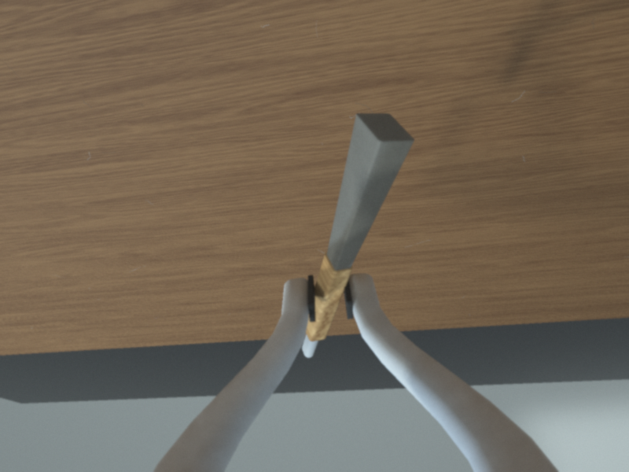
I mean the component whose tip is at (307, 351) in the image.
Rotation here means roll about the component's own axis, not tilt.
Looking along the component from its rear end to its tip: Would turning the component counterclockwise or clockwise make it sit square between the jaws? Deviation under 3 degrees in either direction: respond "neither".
Clockwise
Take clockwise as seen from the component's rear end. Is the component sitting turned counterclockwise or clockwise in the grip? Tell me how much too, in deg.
Counterclockwise, 19 degrees
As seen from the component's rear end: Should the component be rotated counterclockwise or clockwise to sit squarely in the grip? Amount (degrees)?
Clockwise, 19 degrees
